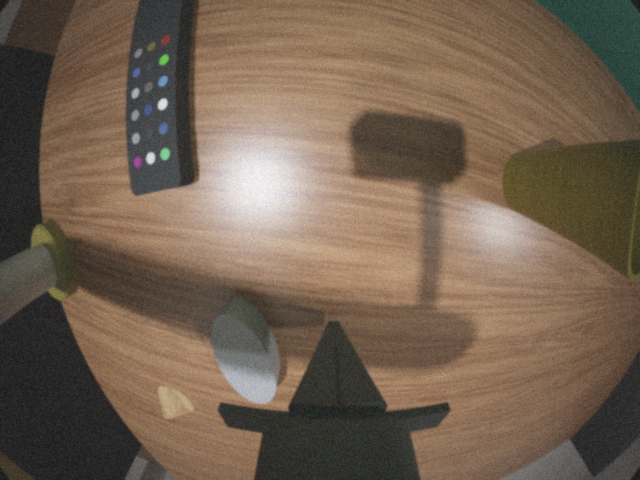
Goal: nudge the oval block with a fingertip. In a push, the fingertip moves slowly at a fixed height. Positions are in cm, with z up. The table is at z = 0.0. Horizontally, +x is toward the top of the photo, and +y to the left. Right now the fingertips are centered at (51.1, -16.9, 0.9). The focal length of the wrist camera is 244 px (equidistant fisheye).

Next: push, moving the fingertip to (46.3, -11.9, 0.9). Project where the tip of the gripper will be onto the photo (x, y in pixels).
(268, 370)

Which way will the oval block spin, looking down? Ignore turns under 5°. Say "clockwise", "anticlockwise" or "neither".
clockwise

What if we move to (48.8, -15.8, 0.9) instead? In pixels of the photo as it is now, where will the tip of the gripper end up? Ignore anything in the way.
(318, 351)

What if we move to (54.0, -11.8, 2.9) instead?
(245, 305)

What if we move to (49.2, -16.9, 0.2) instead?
(332, 340)

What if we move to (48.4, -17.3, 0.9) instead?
(338, 354)
